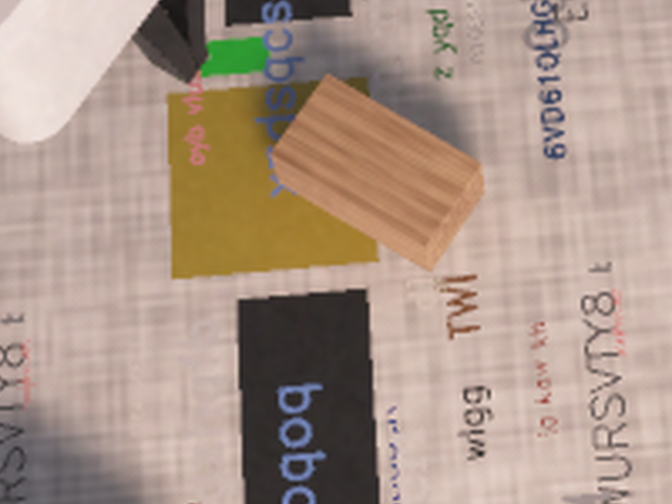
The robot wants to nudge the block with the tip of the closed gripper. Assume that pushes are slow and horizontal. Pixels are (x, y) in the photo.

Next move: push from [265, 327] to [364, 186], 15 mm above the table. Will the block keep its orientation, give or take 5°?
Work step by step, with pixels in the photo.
In the photo, it goes mostly up.
The center of mass is at [378, 173]. Projected to the push's height, it's at [377, 167].
The push's line passes through the center of mass.
Pushing up, through the center of mass, slides it with almost no turn.
Answer: Yes
